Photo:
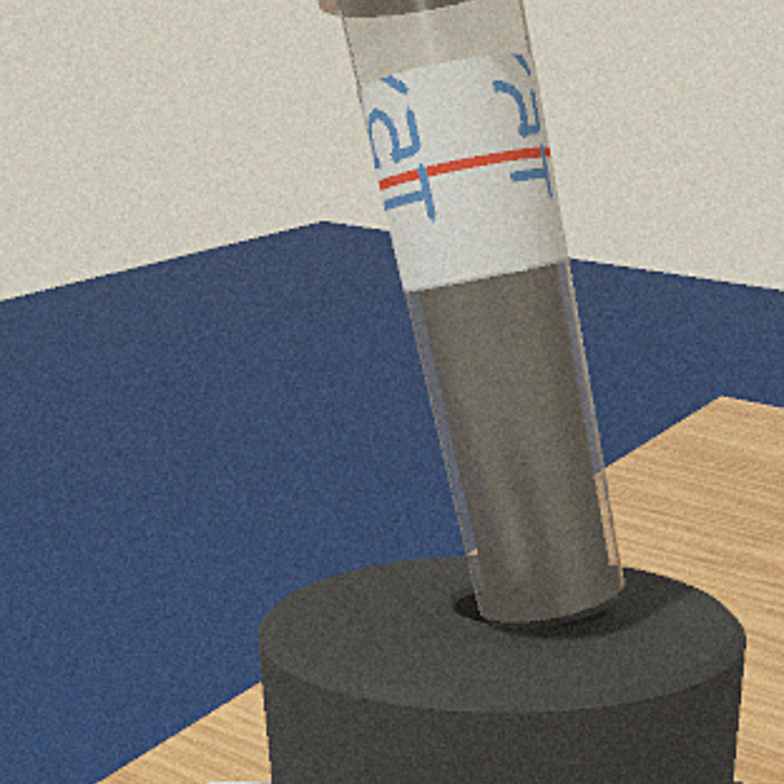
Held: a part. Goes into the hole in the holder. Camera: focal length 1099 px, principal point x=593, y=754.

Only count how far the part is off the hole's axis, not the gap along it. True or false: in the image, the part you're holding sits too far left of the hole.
False
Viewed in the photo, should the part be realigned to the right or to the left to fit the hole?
Left
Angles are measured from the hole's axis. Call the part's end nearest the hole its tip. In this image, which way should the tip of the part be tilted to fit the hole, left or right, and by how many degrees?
Left, 12 degrees
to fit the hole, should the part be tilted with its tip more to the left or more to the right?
left
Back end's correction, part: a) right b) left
a
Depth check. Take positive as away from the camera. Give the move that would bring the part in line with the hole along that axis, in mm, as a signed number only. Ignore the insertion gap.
+5.8
